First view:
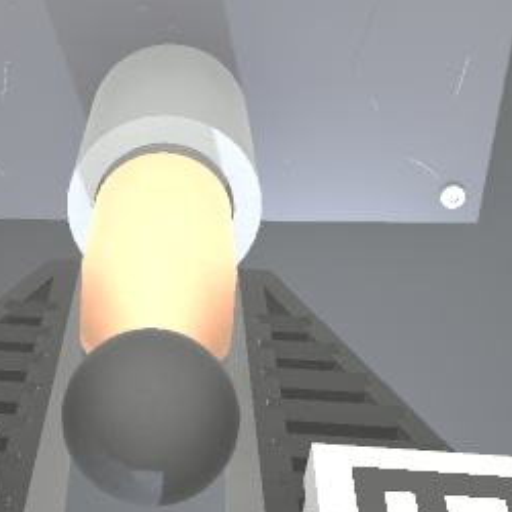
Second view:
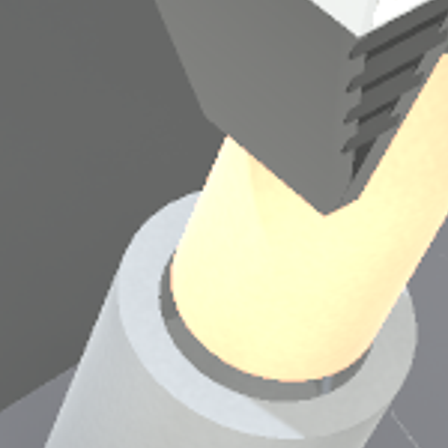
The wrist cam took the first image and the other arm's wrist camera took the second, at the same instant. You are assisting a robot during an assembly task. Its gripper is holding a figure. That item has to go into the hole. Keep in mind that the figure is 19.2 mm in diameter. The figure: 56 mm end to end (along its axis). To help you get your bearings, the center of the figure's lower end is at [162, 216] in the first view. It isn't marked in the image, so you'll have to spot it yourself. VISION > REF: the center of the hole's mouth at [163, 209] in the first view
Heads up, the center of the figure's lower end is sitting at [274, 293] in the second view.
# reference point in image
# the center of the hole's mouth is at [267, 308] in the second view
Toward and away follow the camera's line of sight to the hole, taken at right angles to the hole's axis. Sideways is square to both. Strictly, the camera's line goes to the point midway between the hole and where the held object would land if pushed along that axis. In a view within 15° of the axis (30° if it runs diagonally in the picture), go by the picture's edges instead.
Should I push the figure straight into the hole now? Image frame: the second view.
Yes. It's lined up and straight, so guide it straight in.
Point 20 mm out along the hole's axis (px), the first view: [159, 274]
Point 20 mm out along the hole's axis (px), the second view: [334, 177]
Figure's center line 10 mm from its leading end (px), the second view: [307, 229]
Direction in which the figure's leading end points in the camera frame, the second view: [-0.07, 0.48, 0.87]
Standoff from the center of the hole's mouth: 2 mm
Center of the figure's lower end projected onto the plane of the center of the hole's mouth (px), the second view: [267, 307]
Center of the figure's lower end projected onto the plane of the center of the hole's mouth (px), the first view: [162, 210]
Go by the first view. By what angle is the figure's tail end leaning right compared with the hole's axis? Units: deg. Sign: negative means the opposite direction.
0.0
